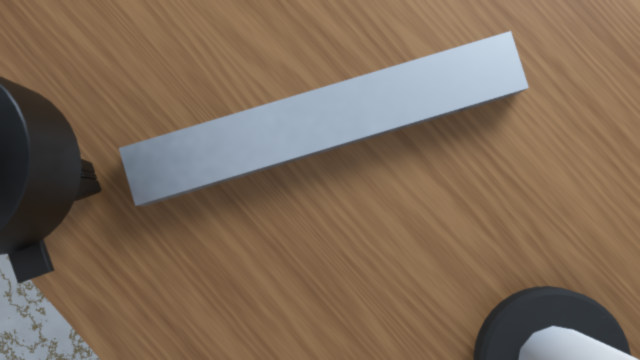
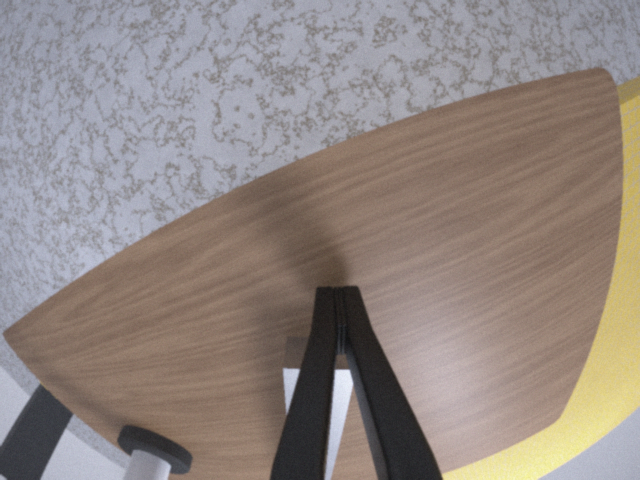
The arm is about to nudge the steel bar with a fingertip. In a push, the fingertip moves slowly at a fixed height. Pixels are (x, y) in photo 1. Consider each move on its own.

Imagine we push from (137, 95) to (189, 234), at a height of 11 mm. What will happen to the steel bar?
It slides, and turns counterclockwise by about 25° (seen from above).

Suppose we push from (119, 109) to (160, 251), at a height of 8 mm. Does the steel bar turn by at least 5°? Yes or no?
Yes

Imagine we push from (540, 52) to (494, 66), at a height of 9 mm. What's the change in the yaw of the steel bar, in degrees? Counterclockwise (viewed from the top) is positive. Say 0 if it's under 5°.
0

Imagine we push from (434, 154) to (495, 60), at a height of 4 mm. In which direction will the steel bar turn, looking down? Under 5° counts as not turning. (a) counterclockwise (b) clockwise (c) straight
a

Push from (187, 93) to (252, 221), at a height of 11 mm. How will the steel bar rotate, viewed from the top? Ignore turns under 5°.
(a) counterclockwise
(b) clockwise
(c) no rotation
a

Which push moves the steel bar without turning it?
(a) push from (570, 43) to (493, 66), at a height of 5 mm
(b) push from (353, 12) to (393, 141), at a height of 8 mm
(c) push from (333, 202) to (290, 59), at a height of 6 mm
(a)
